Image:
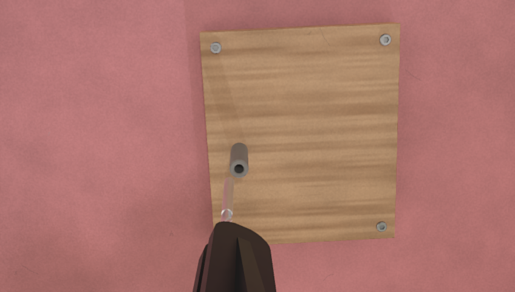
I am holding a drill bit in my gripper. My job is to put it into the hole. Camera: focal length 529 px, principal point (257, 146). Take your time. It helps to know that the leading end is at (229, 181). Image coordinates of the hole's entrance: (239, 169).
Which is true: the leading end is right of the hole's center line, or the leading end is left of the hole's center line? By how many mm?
Left, 3 mm
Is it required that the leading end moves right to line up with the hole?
Yes
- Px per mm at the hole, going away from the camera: 2.8
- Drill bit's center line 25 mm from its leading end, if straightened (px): (227, 212)
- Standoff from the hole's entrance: 14 mm
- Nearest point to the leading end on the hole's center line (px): (238, 182)
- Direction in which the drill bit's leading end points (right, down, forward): [-0.03, -0.27, 0.96]
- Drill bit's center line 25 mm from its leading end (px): (227, 212)
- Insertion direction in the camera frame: [-0.03, -0.27, 0.96]
